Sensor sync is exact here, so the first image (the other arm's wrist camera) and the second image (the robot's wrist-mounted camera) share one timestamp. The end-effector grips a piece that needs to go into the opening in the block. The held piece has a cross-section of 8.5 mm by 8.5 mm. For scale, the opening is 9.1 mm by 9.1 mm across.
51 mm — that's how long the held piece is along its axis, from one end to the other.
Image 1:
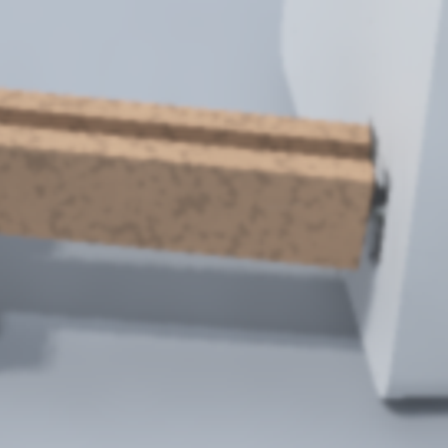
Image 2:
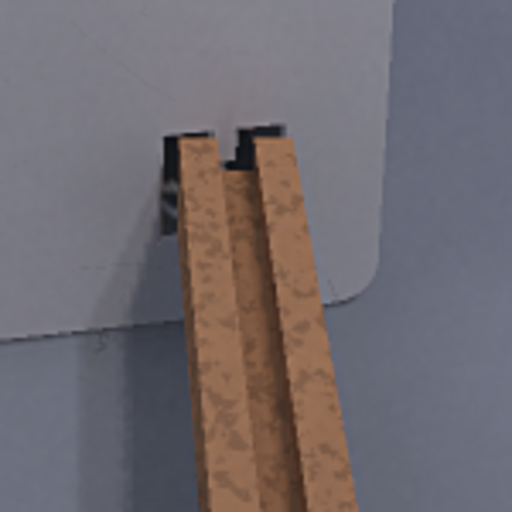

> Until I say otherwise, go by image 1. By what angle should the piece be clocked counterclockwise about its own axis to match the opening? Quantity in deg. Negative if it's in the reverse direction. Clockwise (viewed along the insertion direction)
0.0
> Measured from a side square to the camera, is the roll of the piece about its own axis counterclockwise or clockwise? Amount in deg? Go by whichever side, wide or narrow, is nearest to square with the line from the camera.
clockwise, 32.6 degrees
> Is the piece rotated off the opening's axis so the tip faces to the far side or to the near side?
near side
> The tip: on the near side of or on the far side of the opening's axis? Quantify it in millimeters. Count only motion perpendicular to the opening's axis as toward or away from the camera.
near side, 0.9 mm
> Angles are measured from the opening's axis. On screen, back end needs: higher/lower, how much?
Lower, 6.4°
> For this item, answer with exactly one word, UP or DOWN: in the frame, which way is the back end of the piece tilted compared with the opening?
UP
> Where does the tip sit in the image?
[364, 197]
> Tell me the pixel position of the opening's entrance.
[373, 198]
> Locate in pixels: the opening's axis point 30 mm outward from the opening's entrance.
[3, 203]
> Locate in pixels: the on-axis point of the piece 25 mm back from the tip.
[56, 166]
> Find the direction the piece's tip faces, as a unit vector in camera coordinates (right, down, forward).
[0.99, 0.10, -0.03]
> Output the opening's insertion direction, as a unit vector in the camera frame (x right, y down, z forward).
[1.00, -0.01, 0.05]
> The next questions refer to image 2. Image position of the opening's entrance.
[222, 183]
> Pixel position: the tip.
[234, 185]
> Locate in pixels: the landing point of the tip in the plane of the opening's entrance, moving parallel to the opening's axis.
[231, 176]
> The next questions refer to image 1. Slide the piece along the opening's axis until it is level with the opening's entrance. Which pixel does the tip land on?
[375, 197]
